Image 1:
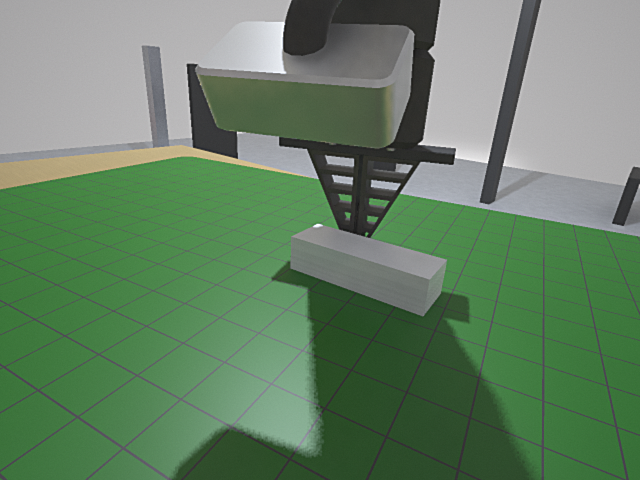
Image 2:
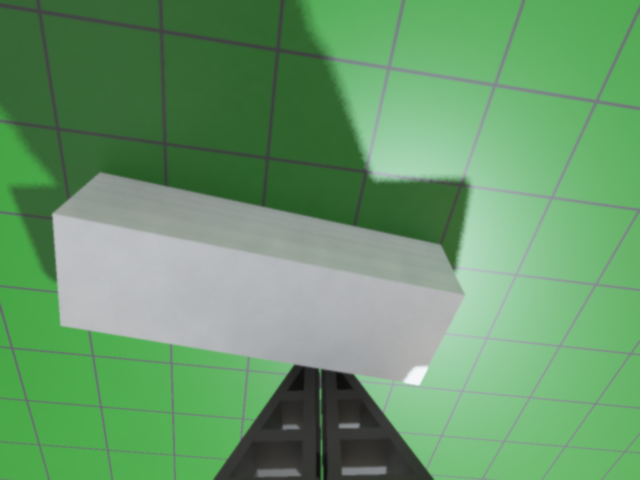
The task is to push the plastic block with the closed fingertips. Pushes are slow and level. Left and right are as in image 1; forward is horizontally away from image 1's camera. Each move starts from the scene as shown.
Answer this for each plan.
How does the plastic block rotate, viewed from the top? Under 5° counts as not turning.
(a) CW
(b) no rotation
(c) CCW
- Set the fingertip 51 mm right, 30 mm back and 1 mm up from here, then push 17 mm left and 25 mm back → a
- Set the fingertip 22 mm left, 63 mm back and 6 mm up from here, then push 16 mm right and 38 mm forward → a
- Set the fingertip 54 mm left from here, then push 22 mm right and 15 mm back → b
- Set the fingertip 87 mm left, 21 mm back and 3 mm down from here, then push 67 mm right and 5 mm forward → a
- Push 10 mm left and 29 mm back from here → c
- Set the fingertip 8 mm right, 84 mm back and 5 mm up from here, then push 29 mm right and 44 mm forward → c
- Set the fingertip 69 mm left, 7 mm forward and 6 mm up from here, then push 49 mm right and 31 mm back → b
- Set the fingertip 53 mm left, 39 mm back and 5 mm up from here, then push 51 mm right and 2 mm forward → a
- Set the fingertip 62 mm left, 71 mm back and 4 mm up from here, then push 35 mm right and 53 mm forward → a
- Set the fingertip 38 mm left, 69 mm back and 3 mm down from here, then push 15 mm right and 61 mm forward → a
